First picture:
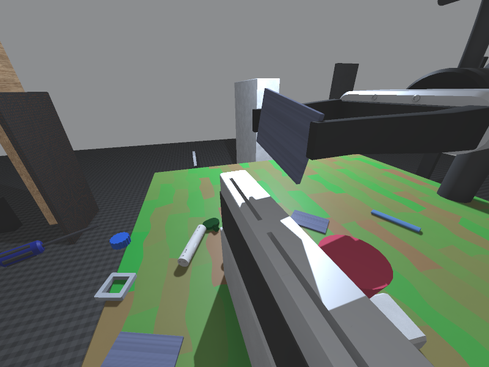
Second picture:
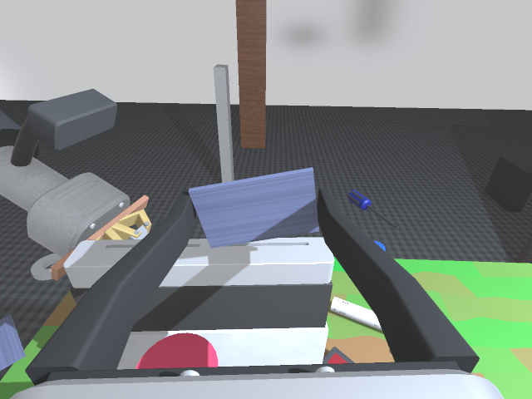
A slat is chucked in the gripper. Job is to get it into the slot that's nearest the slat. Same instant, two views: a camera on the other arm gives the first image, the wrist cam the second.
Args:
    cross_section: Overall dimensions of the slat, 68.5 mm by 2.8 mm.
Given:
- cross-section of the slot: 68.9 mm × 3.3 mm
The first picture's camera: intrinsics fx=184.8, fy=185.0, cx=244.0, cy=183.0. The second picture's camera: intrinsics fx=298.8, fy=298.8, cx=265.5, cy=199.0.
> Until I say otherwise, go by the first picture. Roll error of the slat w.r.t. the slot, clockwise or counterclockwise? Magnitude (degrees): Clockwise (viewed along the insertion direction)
0°
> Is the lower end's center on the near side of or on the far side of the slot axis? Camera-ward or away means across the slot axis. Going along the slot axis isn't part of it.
far side
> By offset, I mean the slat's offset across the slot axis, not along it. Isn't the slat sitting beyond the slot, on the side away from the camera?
Yes
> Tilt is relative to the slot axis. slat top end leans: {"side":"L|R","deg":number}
{"side":"R","deg":8}
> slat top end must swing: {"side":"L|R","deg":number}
{"side":"L","deg":8}
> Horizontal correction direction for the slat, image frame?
left
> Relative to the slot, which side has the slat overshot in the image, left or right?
Right
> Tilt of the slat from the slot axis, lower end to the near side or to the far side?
far side
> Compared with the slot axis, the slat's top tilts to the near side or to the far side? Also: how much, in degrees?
near side, 8°
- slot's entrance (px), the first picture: [242, 195]
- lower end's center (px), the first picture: [274, 158]
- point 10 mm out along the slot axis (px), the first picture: [242, 184]
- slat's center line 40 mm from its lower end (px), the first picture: [286, 105]
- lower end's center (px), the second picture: [264, 238]
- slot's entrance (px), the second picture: [262, 244]
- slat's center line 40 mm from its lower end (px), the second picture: [251, 185]
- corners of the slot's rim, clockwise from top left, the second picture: [216, 243], [308, 242], [309, 245], [216, 246]
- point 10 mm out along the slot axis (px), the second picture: [263, 233]
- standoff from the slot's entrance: 27 mm
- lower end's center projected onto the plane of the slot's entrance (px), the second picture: [264, 270]
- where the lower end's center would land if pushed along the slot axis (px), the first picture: [272, 189]
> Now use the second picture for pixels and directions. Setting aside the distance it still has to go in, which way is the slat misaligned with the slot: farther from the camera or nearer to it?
Nearer
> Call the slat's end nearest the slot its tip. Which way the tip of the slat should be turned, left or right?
It should be turned to the left.
